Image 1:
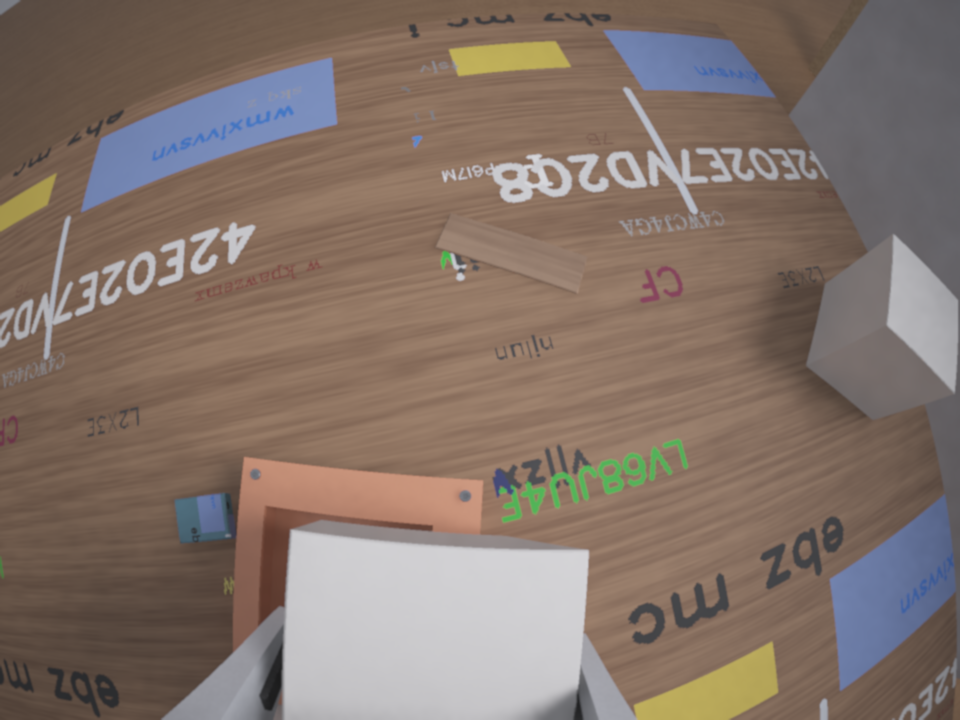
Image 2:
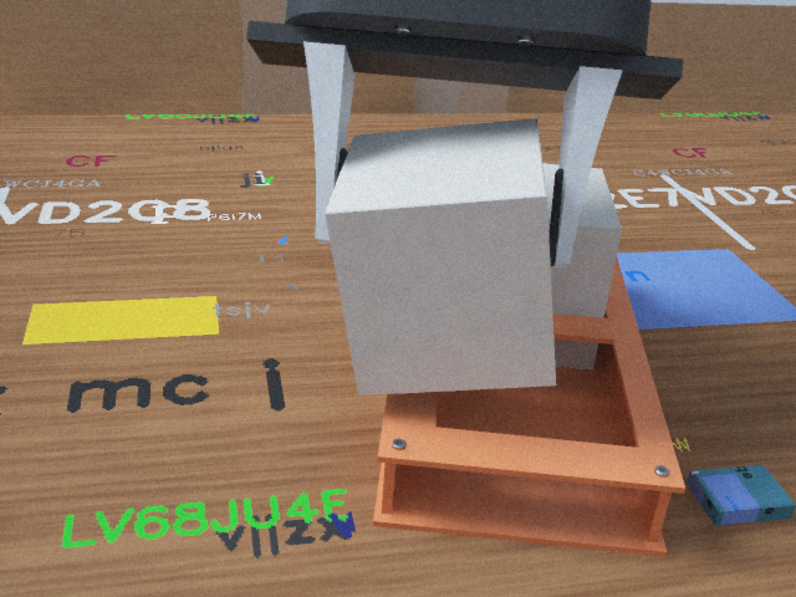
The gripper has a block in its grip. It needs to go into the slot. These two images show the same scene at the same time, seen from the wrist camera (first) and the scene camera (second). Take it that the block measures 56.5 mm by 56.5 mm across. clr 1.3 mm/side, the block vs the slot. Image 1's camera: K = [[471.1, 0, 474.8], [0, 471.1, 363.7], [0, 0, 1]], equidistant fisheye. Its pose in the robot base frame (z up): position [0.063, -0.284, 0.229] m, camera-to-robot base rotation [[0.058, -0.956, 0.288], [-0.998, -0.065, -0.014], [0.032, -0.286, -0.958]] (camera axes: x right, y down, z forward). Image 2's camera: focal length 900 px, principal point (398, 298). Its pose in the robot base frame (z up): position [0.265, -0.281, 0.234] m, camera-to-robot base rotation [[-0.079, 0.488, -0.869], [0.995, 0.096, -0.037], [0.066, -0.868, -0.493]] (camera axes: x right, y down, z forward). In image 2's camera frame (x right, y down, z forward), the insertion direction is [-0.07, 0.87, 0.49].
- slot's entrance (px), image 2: (532, 379)
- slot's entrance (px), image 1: (339, 601)

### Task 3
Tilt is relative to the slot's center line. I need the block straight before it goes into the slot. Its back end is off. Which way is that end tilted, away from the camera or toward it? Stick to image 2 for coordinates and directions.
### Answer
Toward the camera.

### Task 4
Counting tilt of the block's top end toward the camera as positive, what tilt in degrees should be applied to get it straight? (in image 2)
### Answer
-2°
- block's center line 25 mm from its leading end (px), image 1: (417, 642)
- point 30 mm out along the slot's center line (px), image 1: (313, 622)
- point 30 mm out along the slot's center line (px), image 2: (545, 297)
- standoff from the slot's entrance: 13.0 mm
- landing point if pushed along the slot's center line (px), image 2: (455, 371)
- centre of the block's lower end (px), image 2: (459, 337)

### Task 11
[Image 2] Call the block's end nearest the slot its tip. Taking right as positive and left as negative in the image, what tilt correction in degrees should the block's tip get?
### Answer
-11°

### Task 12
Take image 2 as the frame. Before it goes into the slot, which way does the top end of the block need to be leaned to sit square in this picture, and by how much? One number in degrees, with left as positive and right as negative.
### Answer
-11°
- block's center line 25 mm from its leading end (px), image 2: (451, 267)
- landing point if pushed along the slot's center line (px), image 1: (412, 610)

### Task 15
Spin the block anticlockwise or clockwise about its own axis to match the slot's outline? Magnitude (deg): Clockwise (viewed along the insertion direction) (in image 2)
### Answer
1° anticlockwise
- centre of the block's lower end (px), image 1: (408, 619)

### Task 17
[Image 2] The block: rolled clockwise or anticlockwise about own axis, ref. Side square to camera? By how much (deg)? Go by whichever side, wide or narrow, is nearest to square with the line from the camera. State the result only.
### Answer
5° clockwise
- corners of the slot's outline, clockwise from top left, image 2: (442, 323), (613, 339), (639, 447), (435, 426)
